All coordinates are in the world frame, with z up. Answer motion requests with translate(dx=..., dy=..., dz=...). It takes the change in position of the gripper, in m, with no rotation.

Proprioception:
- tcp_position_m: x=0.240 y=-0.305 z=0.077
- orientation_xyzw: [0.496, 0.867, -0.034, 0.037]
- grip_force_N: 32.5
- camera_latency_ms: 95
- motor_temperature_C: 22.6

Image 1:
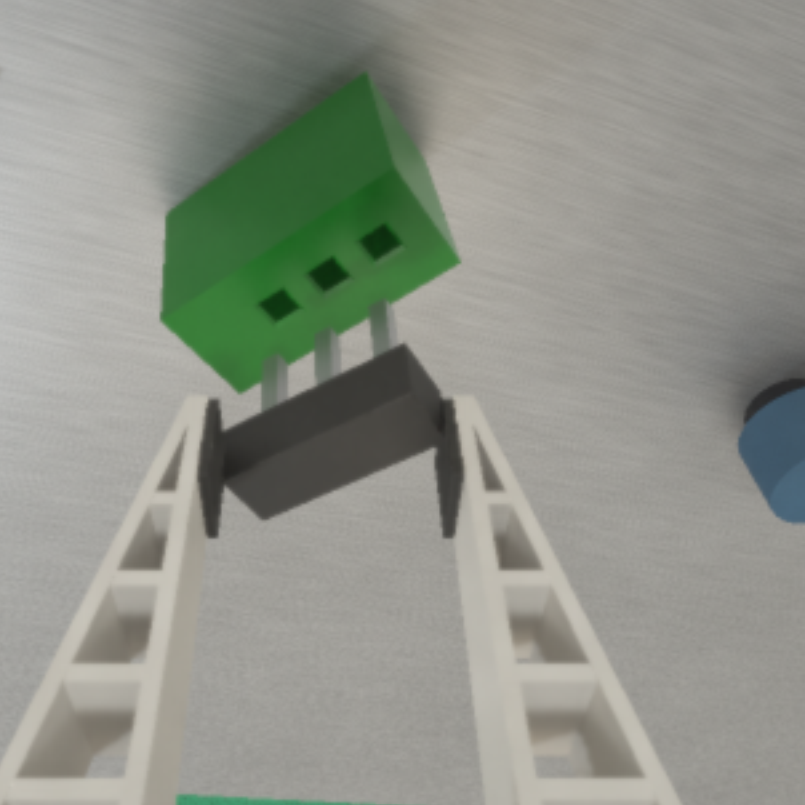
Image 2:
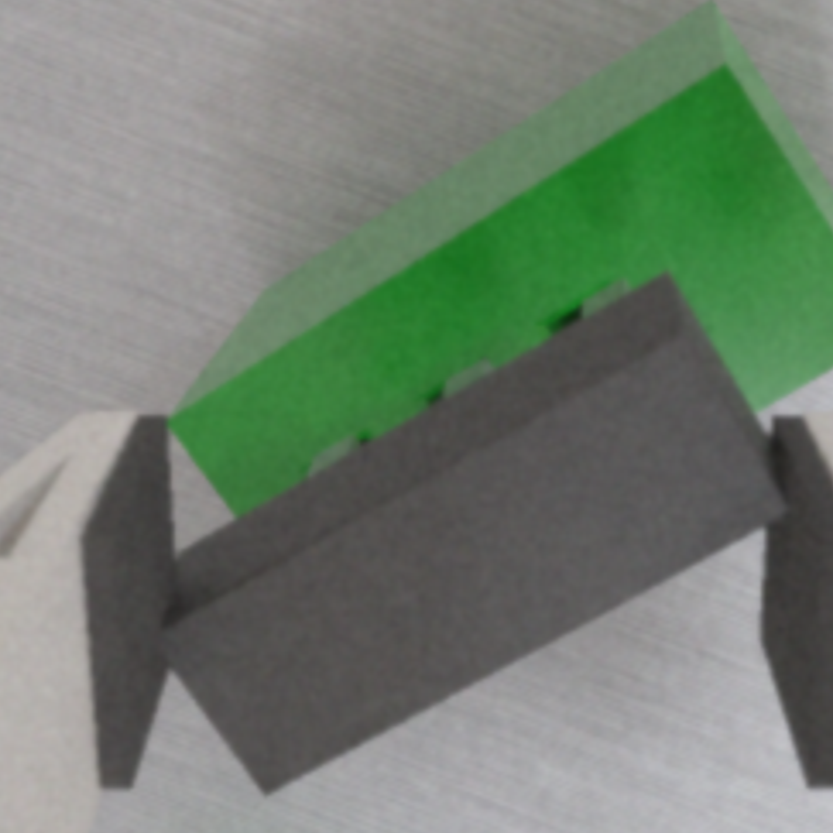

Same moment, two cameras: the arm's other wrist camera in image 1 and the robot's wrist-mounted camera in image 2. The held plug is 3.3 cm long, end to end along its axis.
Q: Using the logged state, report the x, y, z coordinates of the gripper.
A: x=0.240 y=-0.305 z=0.077
